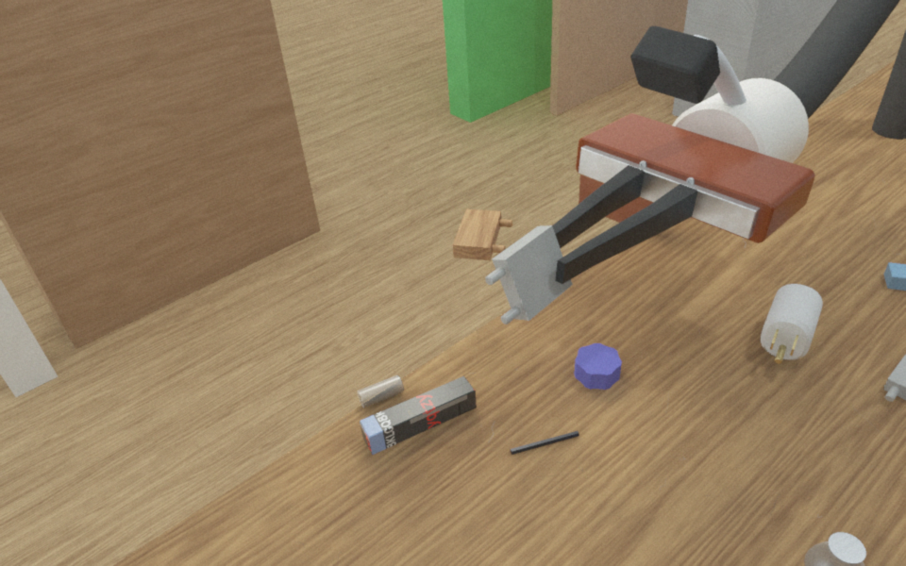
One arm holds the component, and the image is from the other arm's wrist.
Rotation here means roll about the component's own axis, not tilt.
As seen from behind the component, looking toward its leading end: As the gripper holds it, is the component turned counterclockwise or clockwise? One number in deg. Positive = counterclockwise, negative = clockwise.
-25
